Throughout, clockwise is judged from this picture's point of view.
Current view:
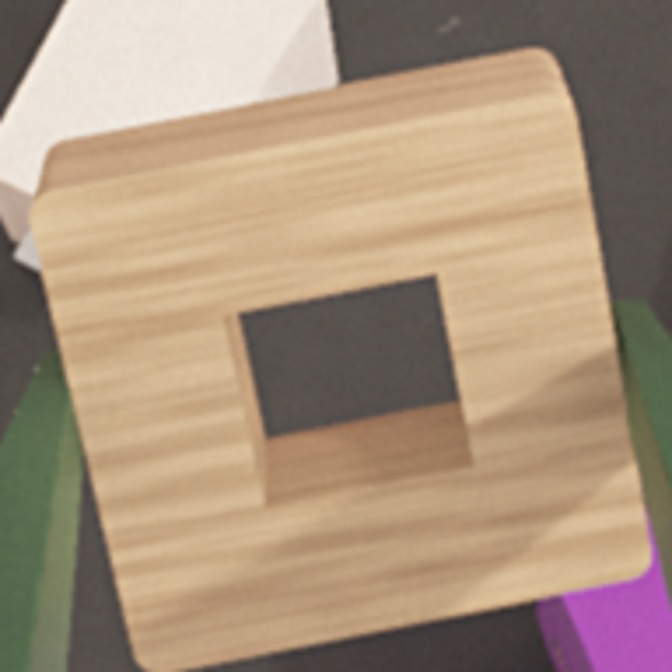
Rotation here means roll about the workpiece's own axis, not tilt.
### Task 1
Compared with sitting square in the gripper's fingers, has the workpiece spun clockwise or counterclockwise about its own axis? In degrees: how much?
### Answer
counterclockwise, 7°
